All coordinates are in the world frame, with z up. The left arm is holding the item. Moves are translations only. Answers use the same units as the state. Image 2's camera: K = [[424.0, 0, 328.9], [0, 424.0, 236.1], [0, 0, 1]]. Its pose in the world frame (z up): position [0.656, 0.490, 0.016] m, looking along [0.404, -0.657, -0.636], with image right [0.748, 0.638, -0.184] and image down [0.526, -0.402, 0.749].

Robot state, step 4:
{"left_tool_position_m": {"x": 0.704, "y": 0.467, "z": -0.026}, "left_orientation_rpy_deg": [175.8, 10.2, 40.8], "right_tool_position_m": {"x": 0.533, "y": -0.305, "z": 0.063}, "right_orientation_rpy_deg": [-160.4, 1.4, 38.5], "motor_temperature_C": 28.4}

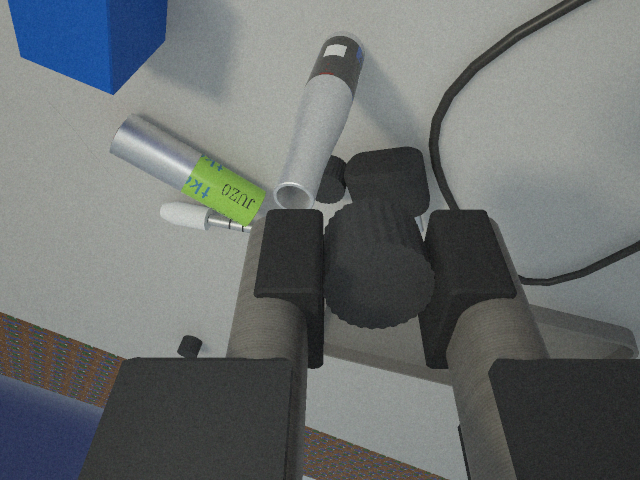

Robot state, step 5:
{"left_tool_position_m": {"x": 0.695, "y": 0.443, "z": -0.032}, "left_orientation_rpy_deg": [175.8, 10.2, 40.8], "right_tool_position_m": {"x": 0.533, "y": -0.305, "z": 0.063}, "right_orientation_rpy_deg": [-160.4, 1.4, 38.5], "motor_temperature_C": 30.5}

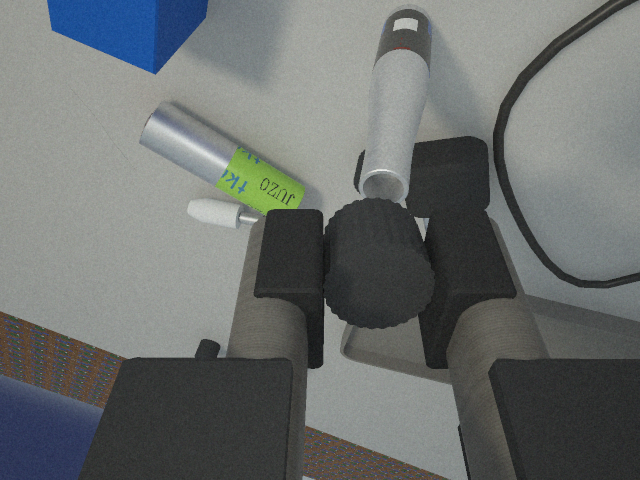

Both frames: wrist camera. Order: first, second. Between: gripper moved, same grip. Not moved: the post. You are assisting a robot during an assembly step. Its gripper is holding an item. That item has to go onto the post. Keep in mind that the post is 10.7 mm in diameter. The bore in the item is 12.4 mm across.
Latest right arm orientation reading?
[-160.4, 1.4, 38.5]
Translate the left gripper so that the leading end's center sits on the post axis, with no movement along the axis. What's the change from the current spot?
{"x": 0.002, "y": -0.001, "z": 0.000}
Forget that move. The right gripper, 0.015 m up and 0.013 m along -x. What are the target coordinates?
{"x": 0.520, "y": -0.305, "z": 0.078}
